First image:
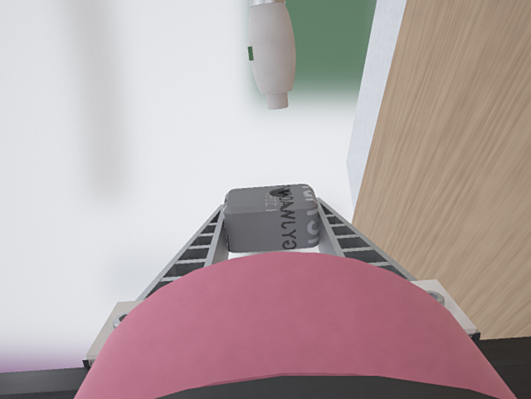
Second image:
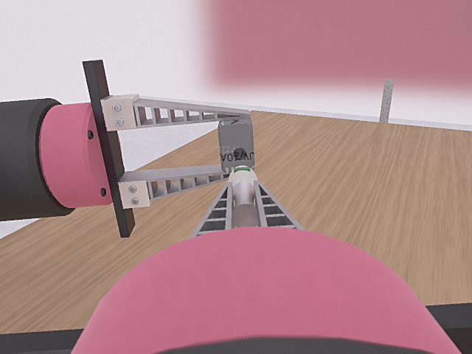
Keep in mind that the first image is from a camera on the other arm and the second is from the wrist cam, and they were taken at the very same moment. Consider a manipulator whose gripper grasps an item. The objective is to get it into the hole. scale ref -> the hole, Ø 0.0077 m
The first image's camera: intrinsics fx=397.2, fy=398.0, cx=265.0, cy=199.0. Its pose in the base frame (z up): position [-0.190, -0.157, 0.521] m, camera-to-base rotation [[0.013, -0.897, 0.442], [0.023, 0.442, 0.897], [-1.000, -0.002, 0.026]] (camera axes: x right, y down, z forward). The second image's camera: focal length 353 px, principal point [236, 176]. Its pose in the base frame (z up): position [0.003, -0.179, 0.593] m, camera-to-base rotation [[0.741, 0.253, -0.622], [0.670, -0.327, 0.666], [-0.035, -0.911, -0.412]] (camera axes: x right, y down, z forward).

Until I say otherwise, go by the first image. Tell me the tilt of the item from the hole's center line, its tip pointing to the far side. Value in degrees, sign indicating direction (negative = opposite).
-1

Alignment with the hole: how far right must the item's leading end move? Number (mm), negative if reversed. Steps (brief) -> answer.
Tip at [277, 107], hole at [280, 192]
Gap along the axis ≈ 28.5 mm
Pushed straight in, it lands at [282, 190]
Its miss has a component of 2.1 px right
Scale that way ≈ 2.89 px/mm
Offset = 2.1 / 2.89 = 0.7 mm
=> -0.7

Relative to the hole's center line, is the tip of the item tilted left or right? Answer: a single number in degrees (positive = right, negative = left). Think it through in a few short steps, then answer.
Tip at [277, 107]
20 mm back along its center line: [271, 41]
If it were straight, that would be at [274, 40]
The difference has a component of 2.7 px left
At about 3.31 px/mm, that's 2.7 / 3.31 = 0.8 mm
Its tail end leans asin(0.8 / 20) = 2° that way, so its tip points right
=> +2

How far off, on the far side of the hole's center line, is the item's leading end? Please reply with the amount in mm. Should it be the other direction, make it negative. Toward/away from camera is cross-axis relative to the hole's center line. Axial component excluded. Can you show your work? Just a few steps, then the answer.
The first image: tip at [277, 107], hole at [280, 192]
The second image: tip at [242, 172], hole at [239, 154]
Let g be the gap along the axis, d the offset away from the first image's camera, and s the offset to the right in the first image
s ≈ 0.7 mm
In the first image it looks 27.0 mm out along the axis: 0.93 g + 0.36 d = 27.0
In the second image it looks 1.4 mm across the axis (right is positive): 1.0 d + 0.06 s = 1.4
Solving: g = 28.5 mm, d = 1.4 mm
=> +1.4
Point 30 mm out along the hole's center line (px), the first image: [275, 103]
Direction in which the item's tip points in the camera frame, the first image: [0.11, 0.93, 0.36]
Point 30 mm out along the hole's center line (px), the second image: [239, 171]
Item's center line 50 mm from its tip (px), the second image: [245, 212]
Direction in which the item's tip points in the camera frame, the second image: [-0.01, -0.32, 0.95]
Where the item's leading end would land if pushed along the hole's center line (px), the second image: [242, 155]

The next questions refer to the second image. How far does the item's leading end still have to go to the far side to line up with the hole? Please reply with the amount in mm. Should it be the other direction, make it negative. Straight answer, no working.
-0.7
